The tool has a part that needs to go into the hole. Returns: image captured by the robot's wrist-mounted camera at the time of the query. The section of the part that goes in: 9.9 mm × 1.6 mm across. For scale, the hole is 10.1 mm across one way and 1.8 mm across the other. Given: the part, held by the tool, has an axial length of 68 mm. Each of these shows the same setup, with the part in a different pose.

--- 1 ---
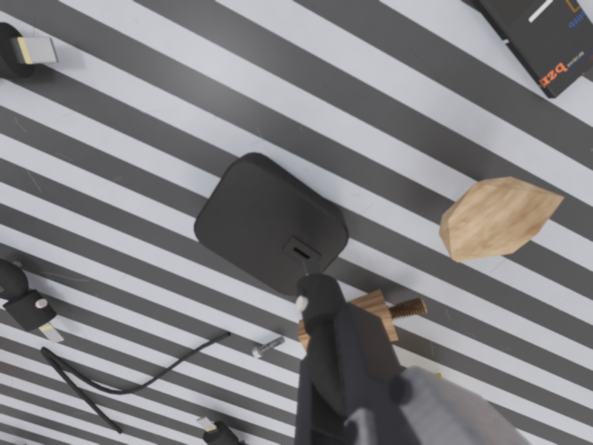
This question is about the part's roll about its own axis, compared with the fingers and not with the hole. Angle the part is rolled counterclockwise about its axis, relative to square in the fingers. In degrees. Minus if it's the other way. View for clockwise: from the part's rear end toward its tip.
0

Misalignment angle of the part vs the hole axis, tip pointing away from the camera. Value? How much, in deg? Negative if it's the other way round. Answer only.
-8

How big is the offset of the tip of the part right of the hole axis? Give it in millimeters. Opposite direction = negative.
4.7
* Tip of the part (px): x=310, y=262
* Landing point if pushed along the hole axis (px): x=310, y=254
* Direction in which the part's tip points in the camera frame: [-0.14, -0.52, 0.84]

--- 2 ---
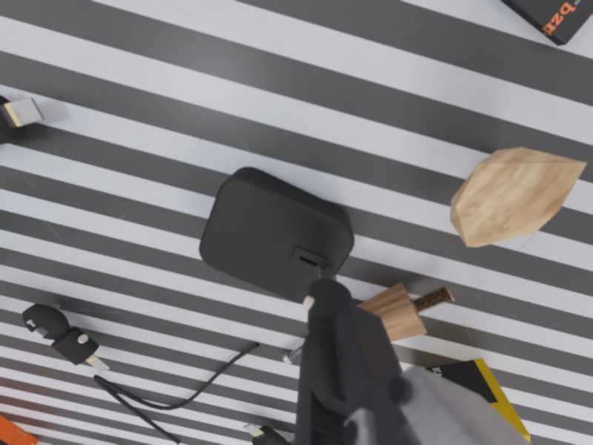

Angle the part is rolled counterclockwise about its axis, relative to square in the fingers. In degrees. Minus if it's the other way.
0

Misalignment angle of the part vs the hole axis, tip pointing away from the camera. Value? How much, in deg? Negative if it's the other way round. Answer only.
3

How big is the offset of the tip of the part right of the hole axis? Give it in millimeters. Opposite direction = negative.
9.5
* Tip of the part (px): x=327, y=272
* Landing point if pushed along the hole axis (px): x=327, y=271
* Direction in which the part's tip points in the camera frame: [0.05, -0.39, 0.92]

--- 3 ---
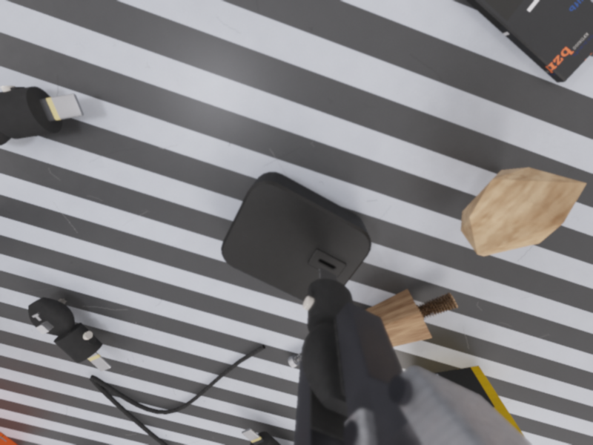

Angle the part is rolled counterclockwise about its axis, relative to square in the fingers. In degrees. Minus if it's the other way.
0

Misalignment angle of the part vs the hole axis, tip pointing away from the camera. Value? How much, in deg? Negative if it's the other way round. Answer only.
0

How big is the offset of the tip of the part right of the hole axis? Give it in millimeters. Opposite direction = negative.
0.0
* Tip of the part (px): x=327, y=272
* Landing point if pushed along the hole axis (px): x=327, y=264
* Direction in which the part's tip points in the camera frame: [0.05, -0.39, 0.92]

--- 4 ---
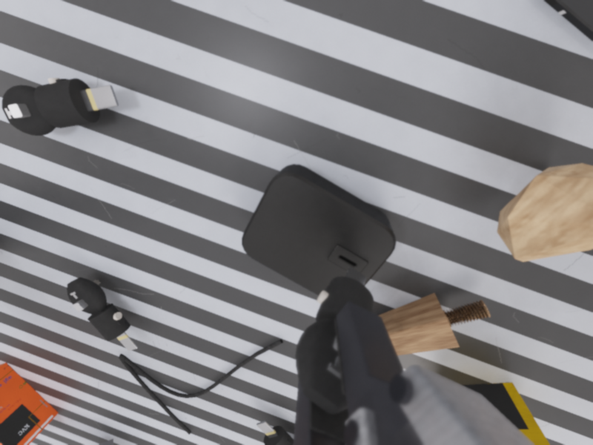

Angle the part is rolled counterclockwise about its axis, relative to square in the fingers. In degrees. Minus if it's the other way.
-1

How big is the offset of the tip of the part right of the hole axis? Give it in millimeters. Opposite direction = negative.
4.5
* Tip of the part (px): x=357, y=272
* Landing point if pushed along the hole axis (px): x=356, y=266
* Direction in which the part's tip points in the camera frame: [0.35, -0.38, 0.86]

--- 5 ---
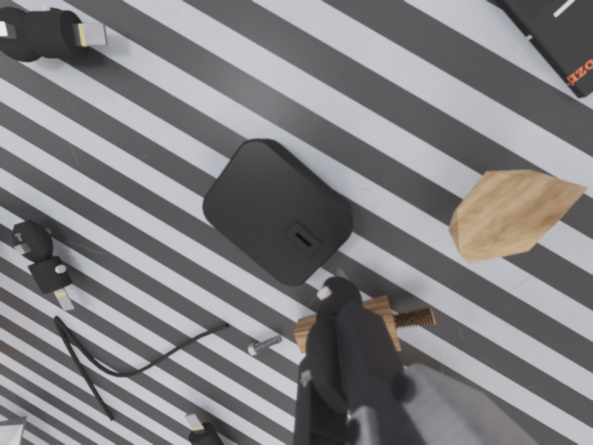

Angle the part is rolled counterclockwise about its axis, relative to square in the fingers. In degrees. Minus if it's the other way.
-22

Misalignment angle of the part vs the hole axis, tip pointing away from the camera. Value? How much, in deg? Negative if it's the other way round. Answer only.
-3

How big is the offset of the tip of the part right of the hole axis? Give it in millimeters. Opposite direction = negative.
23.8
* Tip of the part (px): x=344, y=275
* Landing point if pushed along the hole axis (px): x=344, y=273
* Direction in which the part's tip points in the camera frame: [0.21, -0.33, 0.92]
